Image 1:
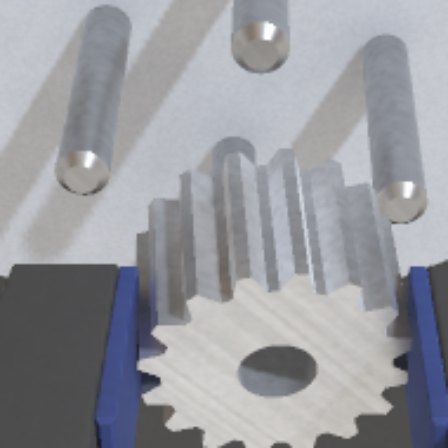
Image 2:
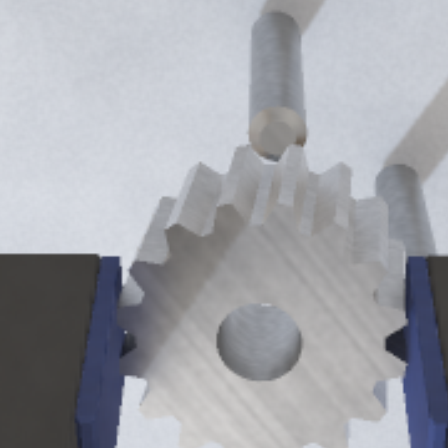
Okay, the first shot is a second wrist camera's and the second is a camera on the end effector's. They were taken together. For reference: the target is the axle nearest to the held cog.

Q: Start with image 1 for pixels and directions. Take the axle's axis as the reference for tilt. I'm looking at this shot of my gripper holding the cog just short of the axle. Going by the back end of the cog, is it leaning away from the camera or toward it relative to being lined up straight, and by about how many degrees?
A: Away from the camera, 5°
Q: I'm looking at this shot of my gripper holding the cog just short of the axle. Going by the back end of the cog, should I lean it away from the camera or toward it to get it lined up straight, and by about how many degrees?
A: Toward the camera, 5°
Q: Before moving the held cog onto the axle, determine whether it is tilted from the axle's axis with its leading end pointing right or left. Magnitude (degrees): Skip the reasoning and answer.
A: 5 degrees left
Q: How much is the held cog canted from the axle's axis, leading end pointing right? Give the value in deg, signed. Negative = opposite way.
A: -5
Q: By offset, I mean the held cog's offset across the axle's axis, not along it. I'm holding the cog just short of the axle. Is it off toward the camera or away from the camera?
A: It's off away from the camera.
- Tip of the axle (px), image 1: [260, 54]
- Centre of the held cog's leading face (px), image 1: [264, 247]
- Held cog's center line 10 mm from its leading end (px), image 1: [272, 326]
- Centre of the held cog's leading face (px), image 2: [273, 271]
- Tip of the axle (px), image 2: [277, 138]
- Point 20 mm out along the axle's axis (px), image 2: [279, 216]
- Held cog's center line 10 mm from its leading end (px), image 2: [264, 316]
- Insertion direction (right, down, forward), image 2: [-0.01, -0.51, 0.86]
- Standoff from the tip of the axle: 33 mm
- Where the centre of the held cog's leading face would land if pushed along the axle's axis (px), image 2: [271, 132]
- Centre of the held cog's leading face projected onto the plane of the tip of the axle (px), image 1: [266, 59]
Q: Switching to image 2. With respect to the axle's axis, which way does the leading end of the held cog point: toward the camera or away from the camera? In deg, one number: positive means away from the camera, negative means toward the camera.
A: 5
